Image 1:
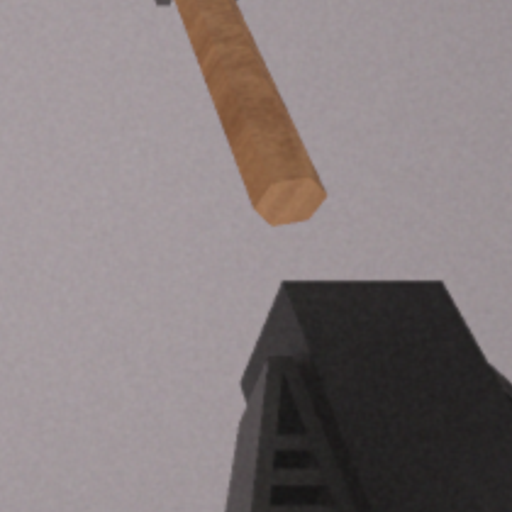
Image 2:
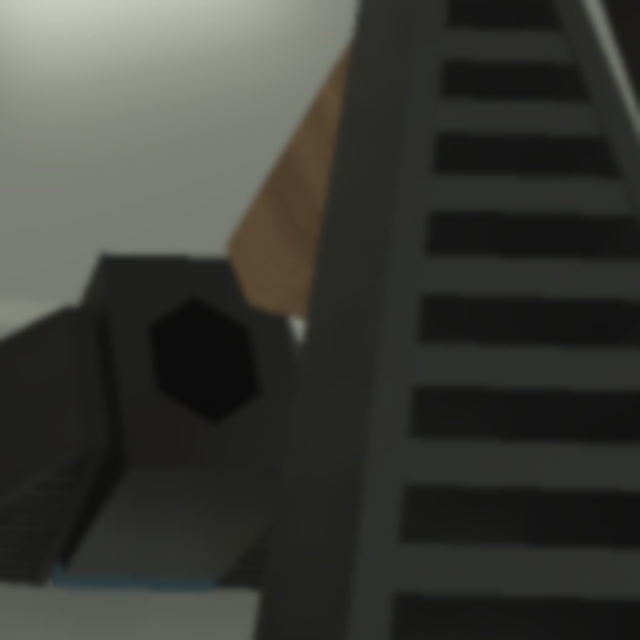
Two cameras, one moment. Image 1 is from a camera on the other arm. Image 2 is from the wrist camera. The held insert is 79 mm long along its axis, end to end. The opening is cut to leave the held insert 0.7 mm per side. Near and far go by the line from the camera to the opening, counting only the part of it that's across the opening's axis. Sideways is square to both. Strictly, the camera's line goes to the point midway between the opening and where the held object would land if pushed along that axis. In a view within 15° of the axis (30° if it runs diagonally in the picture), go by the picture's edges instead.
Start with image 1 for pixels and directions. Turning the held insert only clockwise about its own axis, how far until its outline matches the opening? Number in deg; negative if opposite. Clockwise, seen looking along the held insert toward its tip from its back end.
14
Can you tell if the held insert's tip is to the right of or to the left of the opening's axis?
right
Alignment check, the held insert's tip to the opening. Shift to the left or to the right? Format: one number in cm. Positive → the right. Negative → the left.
-0.14
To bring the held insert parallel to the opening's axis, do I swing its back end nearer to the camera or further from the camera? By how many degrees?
0°
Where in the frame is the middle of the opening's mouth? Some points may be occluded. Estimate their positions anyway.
[334, 334]
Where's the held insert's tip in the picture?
[290, 202]
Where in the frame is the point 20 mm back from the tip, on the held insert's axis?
[250, 108]
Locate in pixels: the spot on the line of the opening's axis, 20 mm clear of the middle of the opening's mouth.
[281, 210]
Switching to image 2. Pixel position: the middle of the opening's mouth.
[204, 358]
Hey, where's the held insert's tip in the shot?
[281, 263]
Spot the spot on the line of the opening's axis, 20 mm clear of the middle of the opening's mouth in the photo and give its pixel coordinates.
[254, 279]
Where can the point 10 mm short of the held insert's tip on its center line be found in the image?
[312, 217]
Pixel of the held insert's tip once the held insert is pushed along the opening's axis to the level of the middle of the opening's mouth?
[223, 352]
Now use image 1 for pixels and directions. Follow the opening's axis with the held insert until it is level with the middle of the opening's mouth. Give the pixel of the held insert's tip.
[349, 338]
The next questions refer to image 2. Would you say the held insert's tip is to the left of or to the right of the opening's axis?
right
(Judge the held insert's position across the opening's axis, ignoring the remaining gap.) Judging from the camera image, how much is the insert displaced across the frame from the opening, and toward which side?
1.9 mm toward the right
